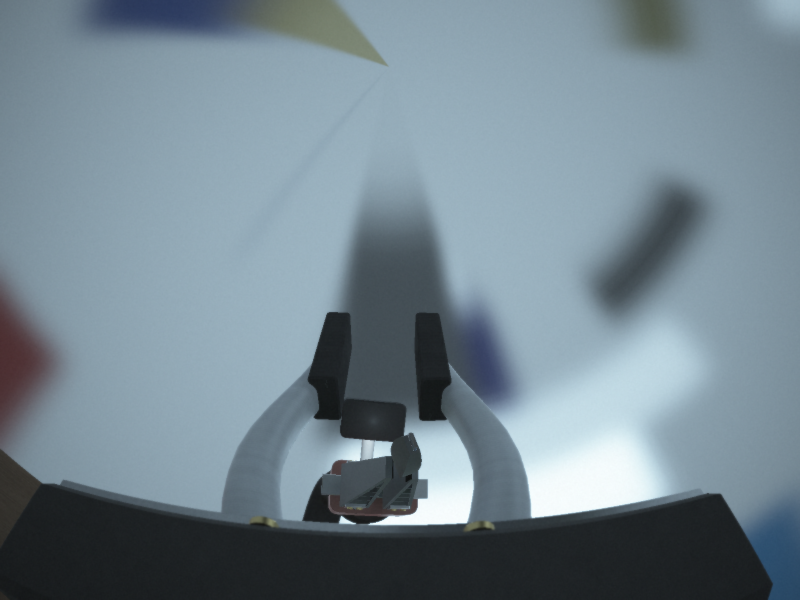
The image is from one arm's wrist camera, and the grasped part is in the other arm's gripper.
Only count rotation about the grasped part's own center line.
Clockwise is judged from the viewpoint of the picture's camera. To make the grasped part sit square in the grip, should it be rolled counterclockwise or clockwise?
Clockwise

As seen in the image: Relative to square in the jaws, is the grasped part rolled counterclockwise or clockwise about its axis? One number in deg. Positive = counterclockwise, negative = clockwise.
+21

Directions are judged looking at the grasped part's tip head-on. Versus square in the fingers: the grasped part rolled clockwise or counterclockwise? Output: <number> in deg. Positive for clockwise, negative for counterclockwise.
-21

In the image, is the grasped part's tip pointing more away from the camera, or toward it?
Toward
